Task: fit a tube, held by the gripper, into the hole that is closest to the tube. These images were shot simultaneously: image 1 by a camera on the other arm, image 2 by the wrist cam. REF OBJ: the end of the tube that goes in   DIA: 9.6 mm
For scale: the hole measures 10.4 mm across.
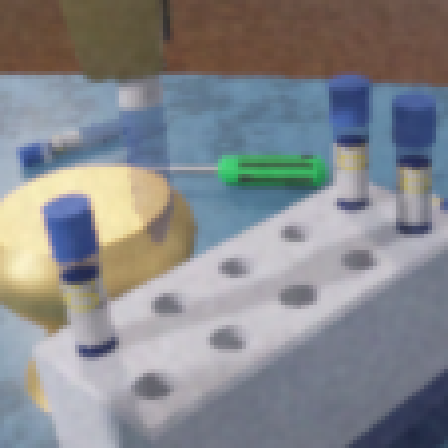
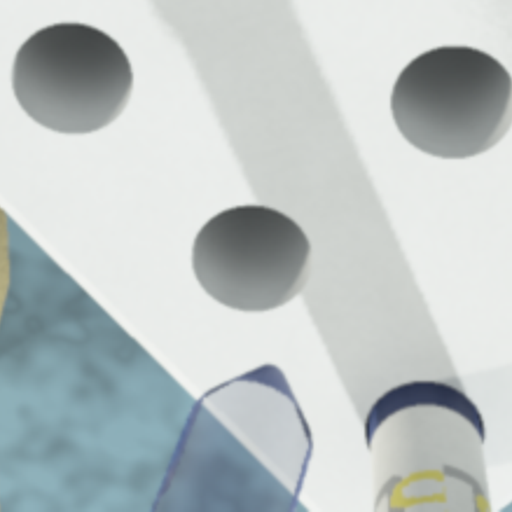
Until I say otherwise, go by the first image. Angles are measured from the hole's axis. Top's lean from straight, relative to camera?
10° away from the camera.
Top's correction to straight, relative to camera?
10° toward the camera.
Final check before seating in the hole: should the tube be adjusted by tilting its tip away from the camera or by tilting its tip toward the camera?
It should be adjusted by tilting its tip 10° away from the camera.
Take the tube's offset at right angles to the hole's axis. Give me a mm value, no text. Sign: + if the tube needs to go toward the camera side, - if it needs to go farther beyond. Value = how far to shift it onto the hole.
-1.7
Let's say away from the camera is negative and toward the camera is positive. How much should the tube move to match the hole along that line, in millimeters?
-1.7 mm
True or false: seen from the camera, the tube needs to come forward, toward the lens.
False
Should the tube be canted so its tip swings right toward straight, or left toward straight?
Right
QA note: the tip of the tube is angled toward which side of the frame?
Left
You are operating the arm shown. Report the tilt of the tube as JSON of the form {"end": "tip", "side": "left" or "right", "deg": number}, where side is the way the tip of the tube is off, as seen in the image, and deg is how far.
{"end": "tip", "side": "left", "deg": 2}
